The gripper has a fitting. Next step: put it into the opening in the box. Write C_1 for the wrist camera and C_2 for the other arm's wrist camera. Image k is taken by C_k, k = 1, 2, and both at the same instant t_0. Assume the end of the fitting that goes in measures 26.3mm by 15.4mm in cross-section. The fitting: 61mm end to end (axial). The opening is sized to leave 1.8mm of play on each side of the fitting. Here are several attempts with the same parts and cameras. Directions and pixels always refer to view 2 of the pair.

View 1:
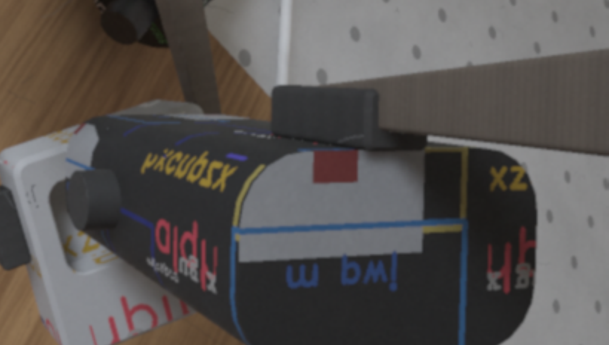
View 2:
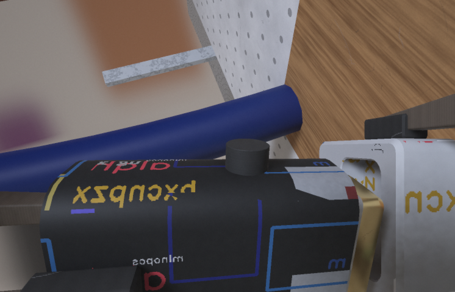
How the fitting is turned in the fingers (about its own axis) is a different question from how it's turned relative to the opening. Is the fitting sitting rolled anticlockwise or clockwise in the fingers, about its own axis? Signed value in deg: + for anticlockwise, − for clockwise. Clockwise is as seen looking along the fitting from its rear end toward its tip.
0.0
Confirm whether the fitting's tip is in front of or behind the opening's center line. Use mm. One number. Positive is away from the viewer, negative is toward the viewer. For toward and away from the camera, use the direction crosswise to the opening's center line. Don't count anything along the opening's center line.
-7.2

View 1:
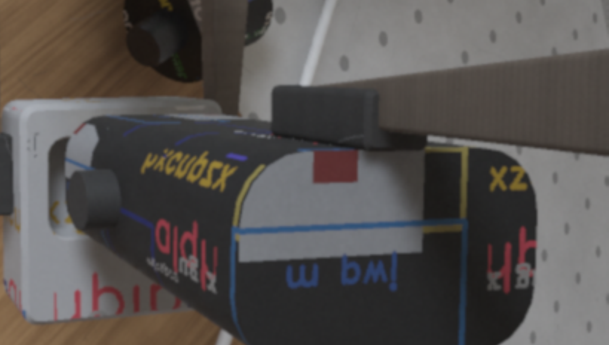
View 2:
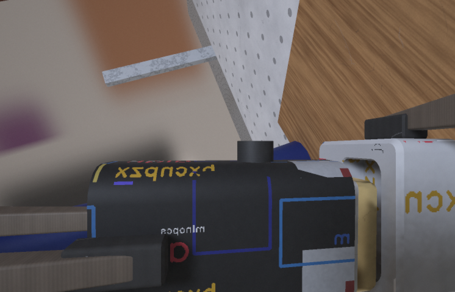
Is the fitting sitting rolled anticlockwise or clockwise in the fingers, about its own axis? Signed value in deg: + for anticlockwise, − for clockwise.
0.0
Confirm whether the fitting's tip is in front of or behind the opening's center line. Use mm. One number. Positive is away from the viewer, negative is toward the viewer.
-2.5
